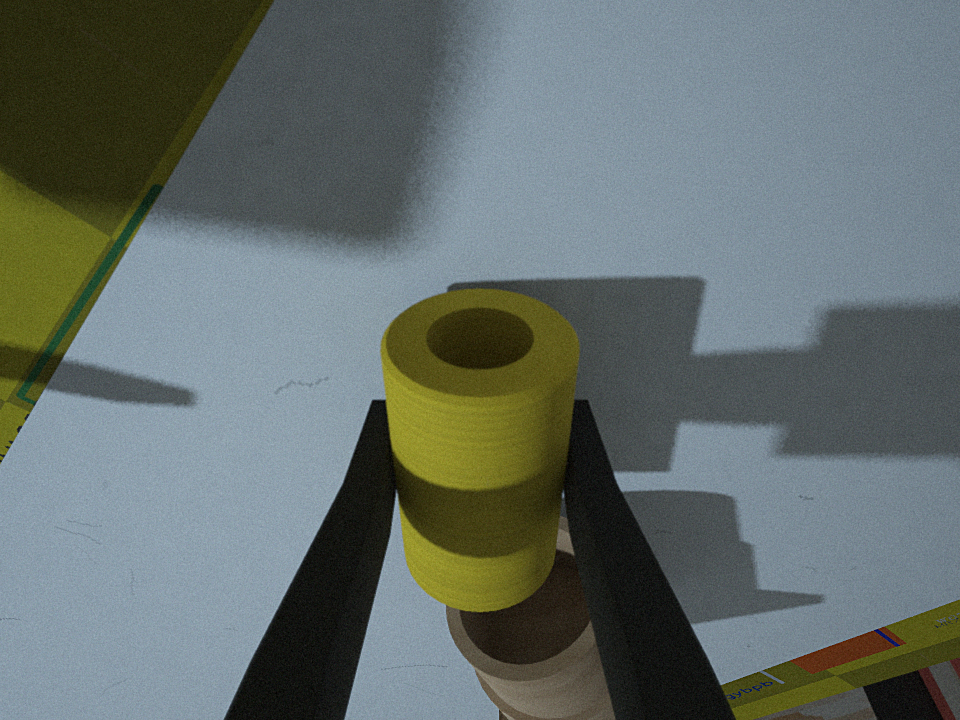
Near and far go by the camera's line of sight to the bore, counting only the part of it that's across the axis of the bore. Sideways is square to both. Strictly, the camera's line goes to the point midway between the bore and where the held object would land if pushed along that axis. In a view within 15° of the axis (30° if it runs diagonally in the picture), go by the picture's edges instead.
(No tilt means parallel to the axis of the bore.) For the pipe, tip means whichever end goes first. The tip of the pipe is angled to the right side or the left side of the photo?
It is angled to the left side.

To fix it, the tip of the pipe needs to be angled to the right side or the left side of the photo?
It needs to be angled to the right side.

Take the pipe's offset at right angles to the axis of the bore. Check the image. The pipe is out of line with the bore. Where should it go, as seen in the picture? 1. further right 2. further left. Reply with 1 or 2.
1

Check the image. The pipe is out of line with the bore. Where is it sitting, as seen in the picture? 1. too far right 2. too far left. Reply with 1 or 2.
2

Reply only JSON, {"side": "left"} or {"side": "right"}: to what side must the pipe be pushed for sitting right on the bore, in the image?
{"side": "right"}

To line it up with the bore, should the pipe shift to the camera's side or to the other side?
the camera's side
